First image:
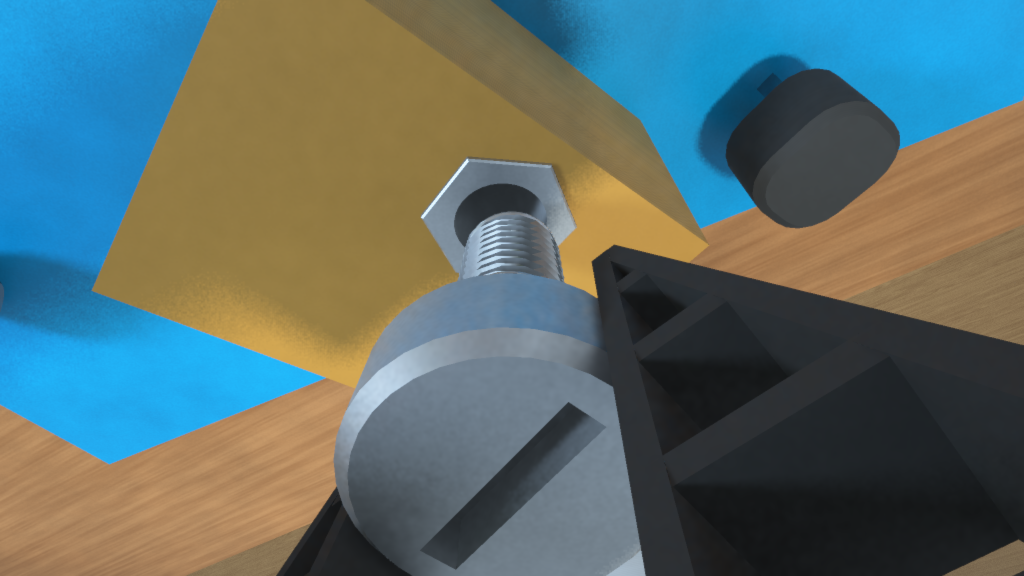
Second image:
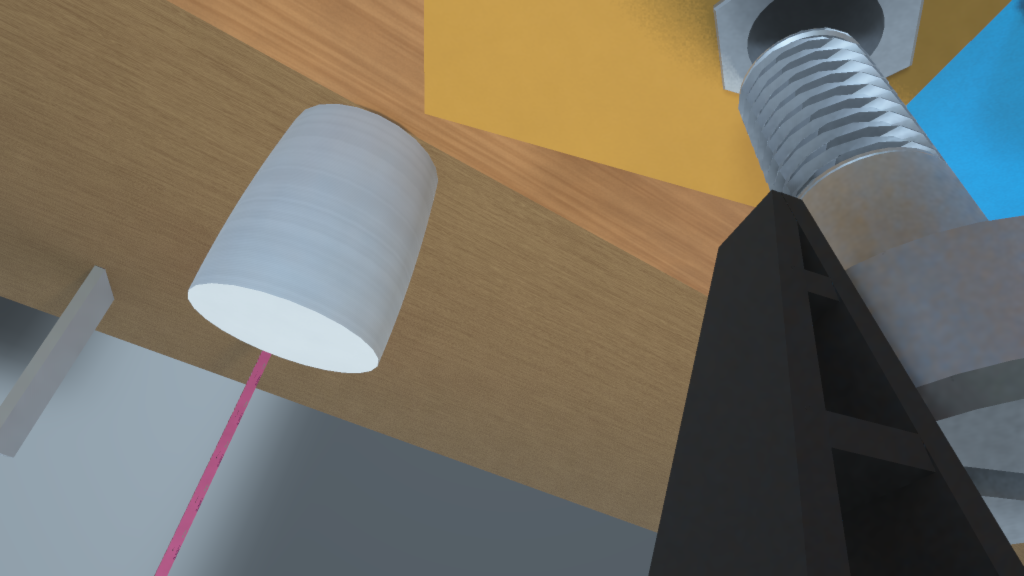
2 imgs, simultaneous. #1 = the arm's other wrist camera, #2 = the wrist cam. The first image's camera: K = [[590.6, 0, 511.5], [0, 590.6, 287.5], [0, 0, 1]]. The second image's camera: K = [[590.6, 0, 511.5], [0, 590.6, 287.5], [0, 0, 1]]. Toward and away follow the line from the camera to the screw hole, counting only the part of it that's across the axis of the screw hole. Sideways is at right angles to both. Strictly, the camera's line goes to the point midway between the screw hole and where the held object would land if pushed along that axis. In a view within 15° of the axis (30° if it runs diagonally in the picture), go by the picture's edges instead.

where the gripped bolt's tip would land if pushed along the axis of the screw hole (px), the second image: (800, 50)
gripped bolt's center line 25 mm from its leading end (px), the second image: (851, 181)
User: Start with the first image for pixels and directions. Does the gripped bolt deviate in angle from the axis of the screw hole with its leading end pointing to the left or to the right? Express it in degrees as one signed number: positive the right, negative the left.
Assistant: 4
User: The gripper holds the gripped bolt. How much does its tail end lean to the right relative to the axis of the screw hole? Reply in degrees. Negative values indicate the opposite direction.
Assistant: -4
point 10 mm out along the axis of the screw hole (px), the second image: (812, 80)
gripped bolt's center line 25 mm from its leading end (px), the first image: (511, 308)
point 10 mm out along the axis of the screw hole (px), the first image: (504, 251)
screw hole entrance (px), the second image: (812, 38)
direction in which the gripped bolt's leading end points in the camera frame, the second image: [0.04, -0.75, 0.66]
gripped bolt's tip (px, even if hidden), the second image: (799, 84)
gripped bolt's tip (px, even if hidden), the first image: (512, 254)
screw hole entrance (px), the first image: (500, 223)
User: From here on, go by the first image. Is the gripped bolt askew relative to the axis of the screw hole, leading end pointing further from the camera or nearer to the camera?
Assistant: further
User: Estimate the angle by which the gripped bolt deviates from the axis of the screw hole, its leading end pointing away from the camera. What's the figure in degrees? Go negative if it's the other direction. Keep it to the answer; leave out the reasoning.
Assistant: 17
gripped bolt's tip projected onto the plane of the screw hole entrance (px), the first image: (508, 231)
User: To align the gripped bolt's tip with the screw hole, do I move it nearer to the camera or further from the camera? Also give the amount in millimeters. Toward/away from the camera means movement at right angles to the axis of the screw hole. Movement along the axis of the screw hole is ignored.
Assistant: nearer, 2 mm
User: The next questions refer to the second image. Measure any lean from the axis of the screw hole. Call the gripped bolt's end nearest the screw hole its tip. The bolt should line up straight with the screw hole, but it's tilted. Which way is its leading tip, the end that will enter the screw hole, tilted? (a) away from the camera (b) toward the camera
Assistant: a
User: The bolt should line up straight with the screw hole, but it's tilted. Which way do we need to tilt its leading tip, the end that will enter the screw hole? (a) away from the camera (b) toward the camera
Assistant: b
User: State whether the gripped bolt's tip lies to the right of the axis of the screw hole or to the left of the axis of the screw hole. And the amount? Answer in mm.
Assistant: left, 2 mm
